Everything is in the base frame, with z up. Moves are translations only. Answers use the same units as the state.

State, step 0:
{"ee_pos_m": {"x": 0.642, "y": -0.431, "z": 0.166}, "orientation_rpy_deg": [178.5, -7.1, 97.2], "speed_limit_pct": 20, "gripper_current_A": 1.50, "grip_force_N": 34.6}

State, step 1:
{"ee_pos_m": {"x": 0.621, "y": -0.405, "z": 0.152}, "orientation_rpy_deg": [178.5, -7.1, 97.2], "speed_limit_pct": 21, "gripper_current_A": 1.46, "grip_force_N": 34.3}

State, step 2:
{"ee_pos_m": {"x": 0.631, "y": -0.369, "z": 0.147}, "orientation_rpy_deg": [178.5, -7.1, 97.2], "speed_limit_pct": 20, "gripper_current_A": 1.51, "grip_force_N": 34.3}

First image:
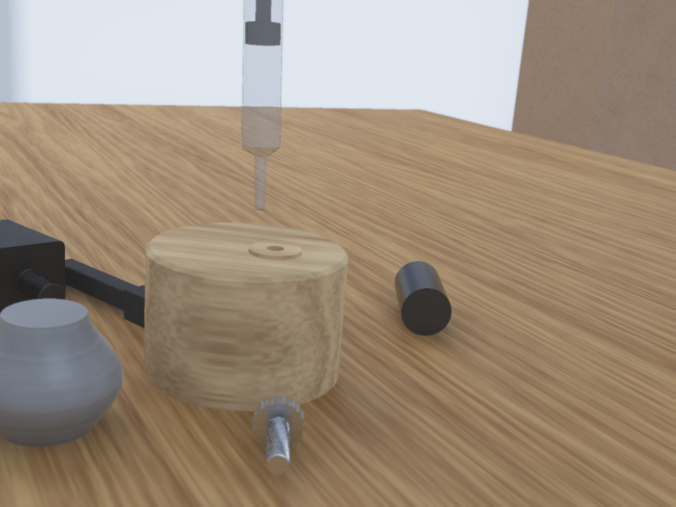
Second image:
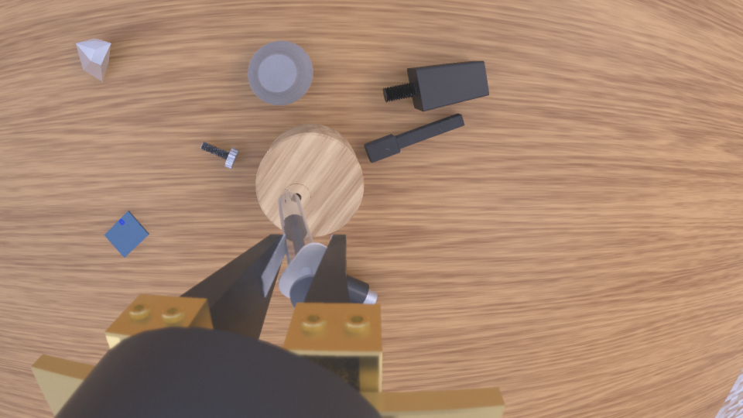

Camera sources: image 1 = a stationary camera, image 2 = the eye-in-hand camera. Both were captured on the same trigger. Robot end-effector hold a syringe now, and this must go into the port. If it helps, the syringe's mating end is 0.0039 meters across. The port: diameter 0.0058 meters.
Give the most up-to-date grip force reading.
34.3 N
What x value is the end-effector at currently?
0.631
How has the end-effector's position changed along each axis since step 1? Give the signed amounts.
{"x": 0.010, "y": 0.036, "z": -0.005}
